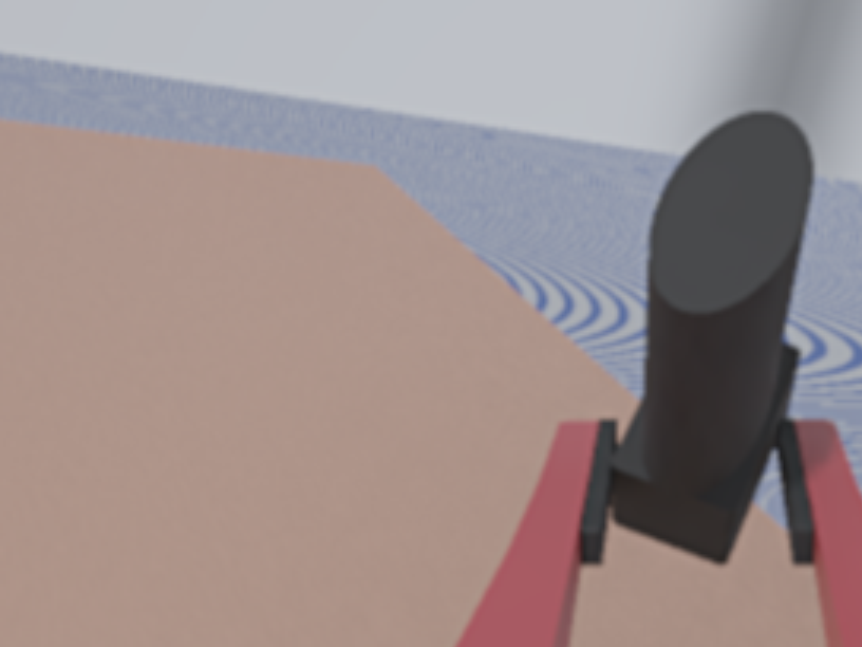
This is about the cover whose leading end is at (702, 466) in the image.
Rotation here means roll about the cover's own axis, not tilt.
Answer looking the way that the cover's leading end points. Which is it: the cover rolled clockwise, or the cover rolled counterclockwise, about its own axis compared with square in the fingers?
Clockwise
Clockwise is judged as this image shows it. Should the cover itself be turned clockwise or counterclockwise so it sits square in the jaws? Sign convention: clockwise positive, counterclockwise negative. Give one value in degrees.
-22
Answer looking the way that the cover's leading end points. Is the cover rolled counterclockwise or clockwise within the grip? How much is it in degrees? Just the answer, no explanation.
22° clockwise
